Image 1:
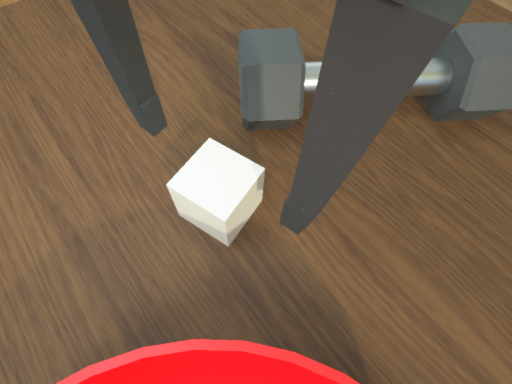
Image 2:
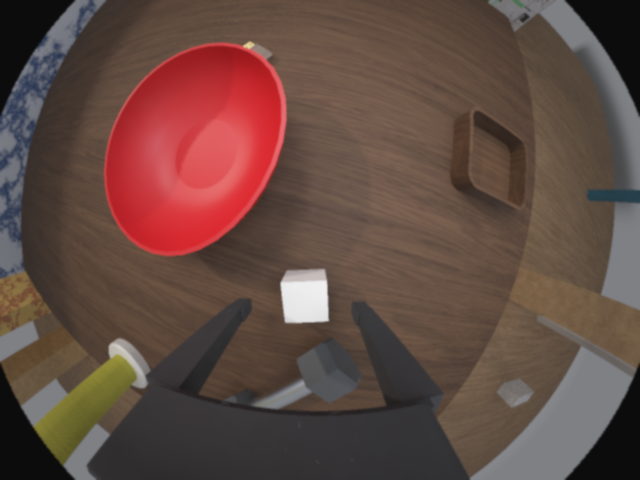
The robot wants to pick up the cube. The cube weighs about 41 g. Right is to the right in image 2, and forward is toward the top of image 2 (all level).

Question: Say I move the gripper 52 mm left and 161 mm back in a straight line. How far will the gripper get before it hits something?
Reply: About 51 mm
